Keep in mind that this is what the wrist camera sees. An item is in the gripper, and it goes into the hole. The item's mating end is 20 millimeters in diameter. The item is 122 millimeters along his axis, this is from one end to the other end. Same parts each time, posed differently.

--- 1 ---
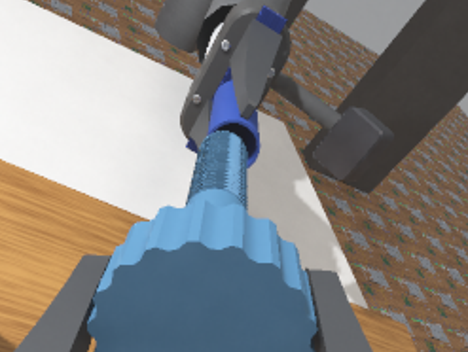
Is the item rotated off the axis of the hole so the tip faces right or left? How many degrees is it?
0 degrees
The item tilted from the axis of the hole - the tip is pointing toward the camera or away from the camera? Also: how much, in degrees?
1 degree away
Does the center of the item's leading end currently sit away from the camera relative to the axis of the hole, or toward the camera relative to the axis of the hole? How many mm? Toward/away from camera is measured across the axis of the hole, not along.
0 mm
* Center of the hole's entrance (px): (232, 147)
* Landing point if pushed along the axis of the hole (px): (223, 146)

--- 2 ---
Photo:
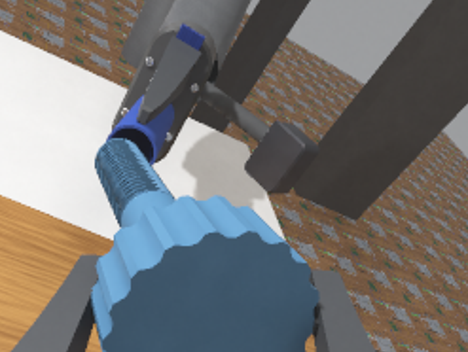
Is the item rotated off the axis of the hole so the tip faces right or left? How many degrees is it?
21 degrees left
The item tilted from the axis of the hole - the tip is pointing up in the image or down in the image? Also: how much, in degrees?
1 degree up
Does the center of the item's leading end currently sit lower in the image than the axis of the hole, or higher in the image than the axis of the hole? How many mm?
2 mm higher
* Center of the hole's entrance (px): (130, 151)
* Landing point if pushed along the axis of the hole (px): (128, 147)

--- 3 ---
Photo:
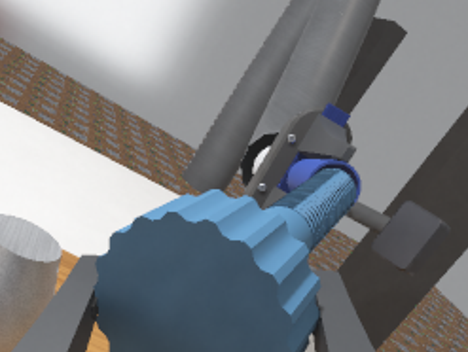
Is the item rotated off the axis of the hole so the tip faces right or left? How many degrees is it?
24 degrees right
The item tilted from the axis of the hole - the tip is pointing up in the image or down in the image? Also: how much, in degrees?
9 degrees up
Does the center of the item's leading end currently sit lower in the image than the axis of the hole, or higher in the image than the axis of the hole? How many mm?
1 mm lower
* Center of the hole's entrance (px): (333, 187)
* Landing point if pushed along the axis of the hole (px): (324, 189)

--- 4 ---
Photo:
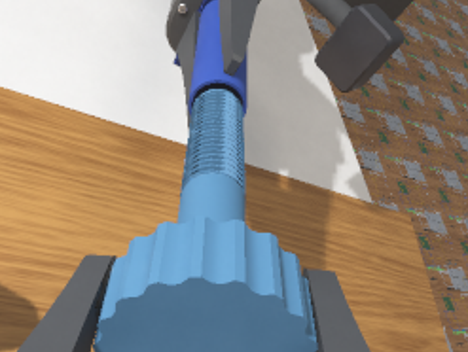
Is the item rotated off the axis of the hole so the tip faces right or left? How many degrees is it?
0 degrees
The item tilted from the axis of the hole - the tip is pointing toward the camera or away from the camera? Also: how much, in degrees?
7 degrees away
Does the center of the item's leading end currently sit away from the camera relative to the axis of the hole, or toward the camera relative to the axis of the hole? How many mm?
0 mm
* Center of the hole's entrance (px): (217, 107)
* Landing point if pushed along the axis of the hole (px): (217, 107)

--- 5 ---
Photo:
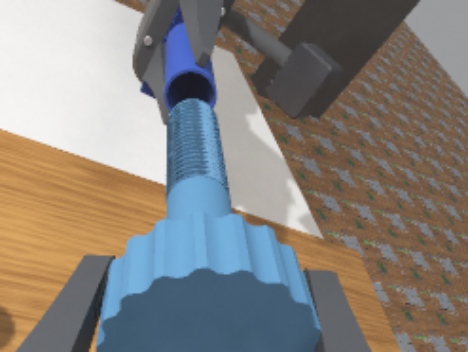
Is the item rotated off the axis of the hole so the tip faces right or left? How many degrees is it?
0 degrees
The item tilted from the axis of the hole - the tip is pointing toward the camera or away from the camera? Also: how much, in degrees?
0 degrees
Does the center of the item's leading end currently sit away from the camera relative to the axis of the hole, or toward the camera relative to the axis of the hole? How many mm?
0 mm
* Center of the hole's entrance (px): (190, 96)
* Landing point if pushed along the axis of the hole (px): (190, 96)

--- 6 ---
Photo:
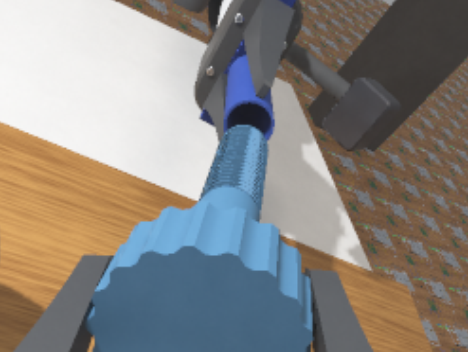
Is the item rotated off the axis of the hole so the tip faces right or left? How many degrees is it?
4 degrees right
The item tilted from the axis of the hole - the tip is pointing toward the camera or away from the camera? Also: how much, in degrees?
4 degrees away
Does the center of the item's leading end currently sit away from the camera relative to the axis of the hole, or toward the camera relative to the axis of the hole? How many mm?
2 mm toward
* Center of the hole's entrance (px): (248, 125)
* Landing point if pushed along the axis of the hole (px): (243, 120)

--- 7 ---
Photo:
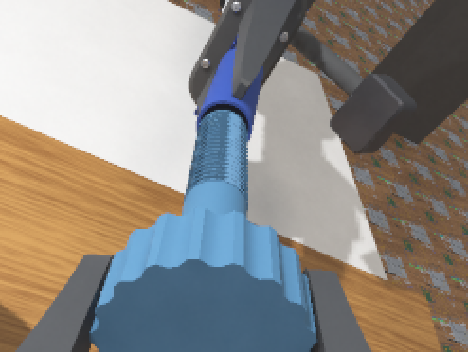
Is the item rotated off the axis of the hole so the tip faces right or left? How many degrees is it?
4 degrees left
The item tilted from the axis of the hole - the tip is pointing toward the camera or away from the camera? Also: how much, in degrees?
3 degrees away
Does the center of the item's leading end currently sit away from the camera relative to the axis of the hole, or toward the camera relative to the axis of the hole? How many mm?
0 mm
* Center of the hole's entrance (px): (223, 128)
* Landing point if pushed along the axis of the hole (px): (223, 128)

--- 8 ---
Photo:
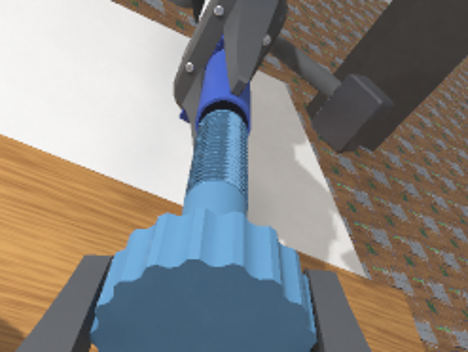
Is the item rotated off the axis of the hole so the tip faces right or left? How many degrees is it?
0 degrees
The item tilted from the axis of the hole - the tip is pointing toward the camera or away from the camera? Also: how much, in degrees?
0 degrees
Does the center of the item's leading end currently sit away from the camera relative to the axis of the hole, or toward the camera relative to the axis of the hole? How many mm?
0 mm
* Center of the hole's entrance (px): (223, 125)
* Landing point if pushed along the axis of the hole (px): (223, 125)
